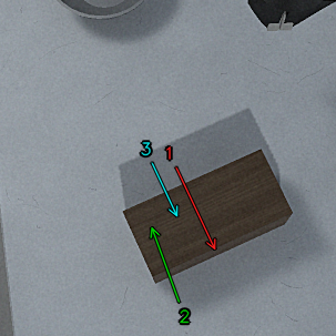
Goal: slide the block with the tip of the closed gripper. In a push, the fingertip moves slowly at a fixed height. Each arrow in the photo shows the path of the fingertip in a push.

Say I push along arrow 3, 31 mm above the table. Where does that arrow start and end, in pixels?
From (152, 163) to (176, 215)

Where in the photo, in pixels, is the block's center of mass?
(206, 218)

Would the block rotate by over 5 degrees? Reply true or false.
true
